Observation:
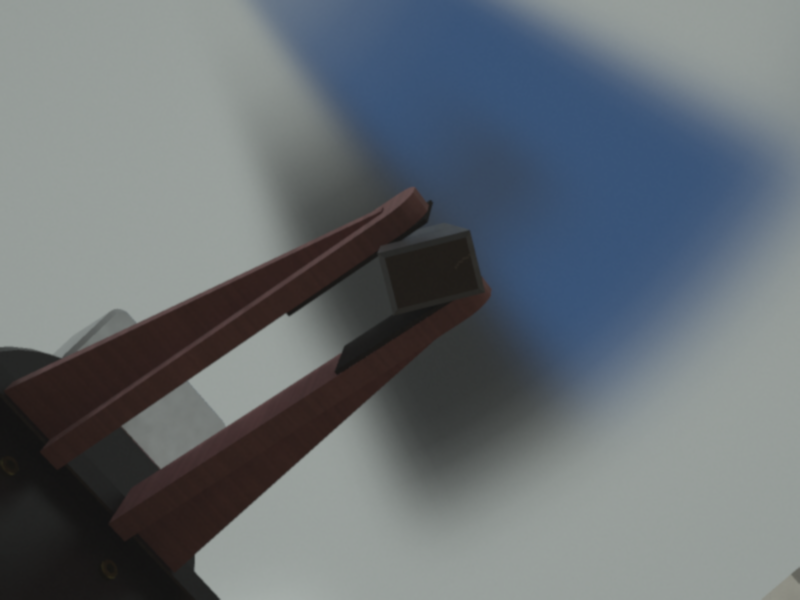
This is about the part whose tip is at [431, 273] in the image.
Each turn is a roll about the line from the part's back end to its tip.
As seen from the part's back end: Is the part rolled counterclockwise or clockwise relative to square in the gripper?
counterclockwise

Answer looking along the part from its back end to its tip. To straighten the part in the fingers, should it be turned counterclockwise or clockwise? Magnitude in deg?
23° clockwise

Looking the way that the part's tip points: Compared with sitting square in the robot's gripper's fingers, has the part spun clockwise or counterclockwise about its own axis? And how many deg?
23° counterclockwise

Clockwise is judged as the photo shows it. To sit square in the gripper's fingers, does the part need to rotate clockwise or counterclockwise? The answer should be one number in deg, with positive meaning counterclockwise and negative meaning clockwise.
+23
